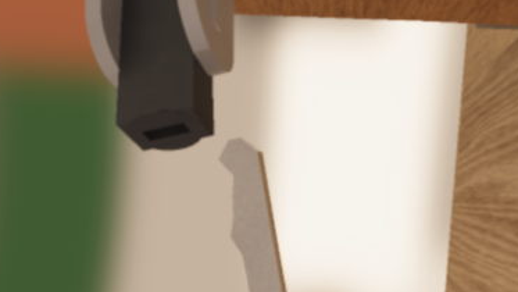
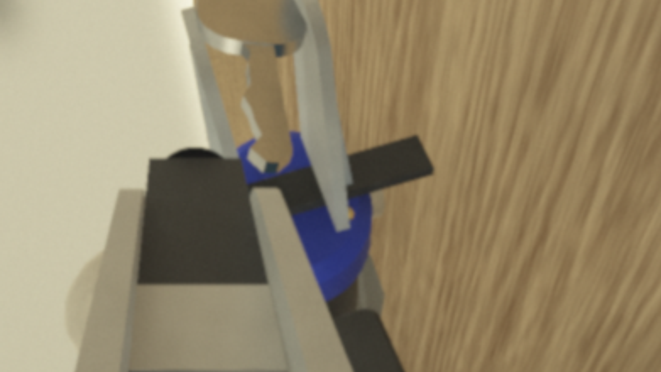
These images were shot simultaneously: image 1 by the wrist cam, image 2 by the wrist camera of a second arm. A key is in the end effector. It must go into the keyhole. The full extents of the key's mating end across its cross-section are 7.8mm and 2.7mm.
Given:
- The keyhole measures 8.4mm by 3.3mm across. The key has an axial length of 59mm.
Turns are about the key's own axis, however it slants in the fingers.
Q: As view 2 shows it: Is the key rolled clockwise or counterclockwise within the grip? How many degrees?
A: clockwise, 21.1°
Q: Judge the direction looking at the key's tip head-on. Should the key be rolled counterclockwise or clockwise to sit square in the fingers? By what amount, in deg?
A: counterclockwise, 21.1°
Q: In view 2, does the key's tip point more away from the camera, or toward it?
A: toward
